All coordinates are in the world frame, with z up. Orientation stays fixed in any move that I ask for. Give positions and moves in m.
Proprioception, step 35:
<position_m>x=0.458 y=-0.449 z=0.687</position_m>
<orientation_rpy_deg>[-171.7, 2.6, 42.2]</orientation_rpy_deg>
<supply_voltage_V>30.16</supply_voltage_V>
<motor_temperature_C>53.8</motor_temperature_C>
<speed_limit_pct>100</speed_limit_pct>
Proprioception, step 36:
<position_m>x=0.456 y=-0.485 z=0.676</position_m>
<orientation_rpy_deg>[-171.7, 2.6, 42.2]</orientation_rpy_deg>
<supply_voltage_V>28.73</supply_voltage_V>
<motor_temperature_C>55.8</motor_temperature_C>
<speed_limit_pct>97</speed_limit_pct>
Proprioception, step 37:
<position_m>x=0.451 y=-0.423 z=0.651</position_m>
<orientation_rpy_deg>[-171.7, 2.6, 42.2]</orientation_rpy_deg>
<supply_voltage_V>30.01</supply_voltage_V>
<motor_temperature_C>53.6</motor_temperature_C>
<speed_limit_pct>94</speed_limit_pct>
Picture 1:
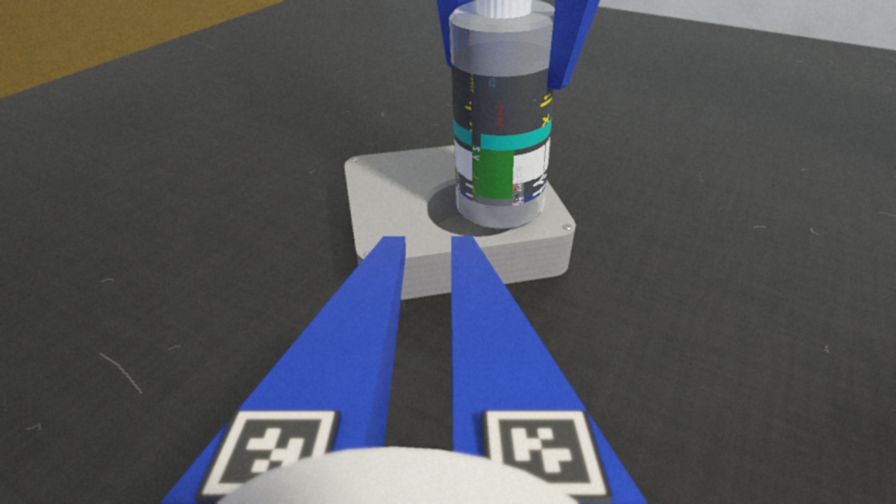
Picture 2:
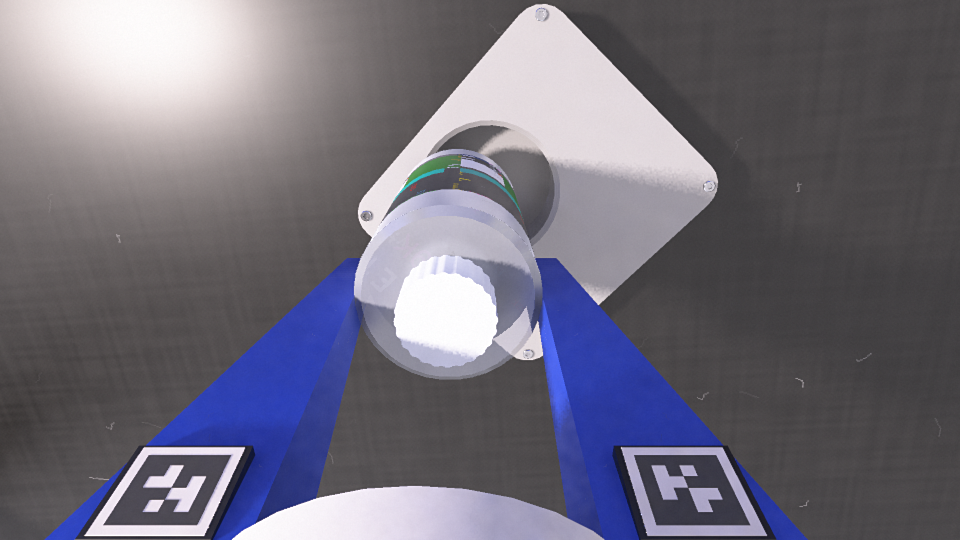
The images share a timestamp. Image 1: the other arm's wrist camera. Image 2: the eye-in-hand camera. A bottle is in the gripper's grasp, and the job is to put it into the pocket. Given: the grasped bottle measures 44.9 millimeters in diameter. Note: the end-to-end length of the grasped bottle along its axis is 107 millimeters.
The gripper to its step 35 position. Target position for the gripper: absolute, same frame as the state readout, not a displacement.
x=0.458 y=-0.449 z=0.687
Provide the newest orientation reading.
[-171.7, 2.6, 42.2]
